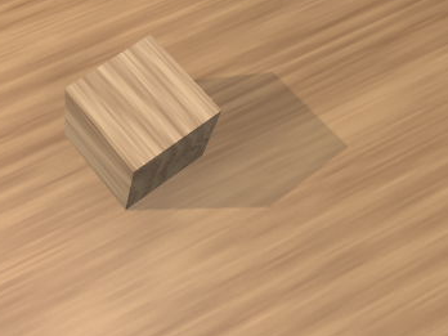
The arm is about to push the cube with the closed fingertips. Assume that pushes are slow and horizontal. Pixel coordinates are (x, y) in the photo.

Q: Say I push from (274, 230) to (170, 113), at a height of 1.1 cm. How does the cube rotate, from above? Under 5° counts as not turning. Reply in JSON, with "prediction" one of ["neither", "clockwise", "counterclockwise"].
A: {"prediction": "counterclockwise"}
